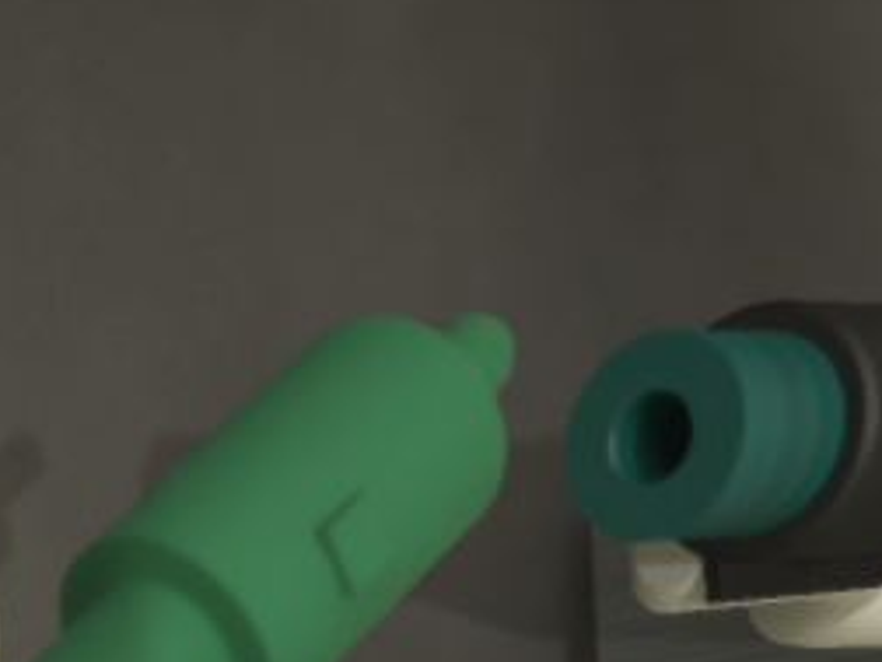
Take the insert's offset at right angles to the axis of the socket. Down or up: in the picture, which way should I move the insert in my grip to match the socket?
down
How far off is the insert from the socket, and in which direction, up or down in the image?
4.2 mm up
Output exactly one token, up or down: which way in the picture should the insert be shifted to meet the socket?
down
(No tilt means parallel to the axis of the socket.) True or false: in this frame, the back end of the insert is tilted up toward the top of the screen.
False
